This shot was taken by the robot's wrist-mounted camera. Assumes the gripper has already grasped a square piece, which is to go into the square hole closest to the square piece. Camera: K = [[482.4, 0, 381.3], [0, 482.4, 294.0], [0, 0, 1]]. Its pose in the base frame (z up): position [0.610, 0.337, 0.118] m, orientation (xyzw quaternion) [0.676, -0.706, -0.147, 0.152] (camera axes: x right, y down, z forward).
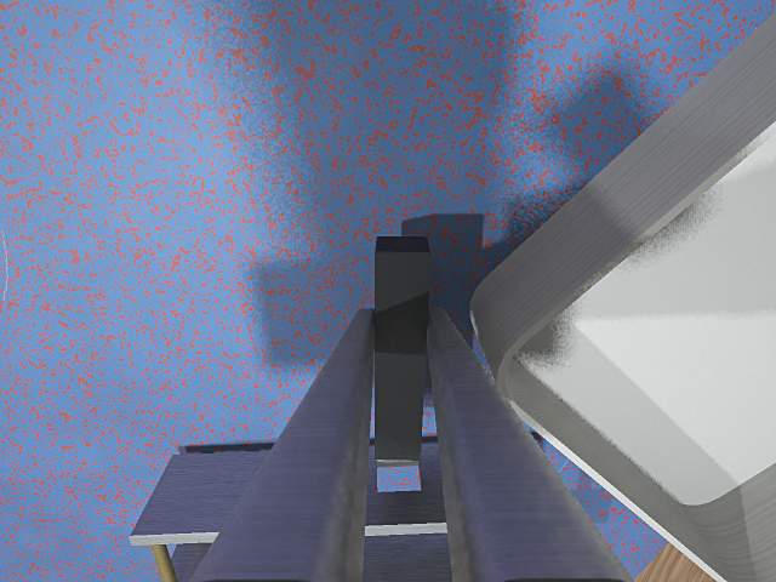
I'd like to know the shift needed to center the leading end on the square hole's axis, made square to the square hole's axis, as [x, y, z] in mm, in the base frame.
[0.0, 0.0, -0.1]
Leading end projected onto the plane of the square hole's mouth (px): (398, 474)
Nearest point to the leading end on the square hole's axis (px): (397, 445)
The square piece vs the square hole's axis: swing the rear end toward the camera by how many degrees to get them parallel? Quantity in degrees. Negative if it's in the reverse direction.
1
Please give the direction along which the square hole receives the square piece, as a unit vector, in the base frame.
[-1.00, 0.00, 0.00]
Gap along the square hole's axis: 15 mm
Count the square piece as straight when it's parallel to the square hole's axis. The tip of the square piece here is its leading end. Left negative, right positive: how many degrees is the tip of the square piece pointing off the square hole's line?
-3°
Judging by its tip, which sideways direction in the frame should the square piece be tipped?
Right
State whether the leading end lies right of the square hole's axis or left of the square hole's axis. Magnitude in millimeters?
0 mm
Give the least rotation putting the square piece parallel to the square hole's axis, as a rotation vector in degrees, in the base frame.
[0, -1, 3]
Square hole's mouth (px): (398, 474)
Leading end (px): (397, 445)
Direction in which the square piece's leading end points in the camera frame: [-0.01, 0.91, 0.41]
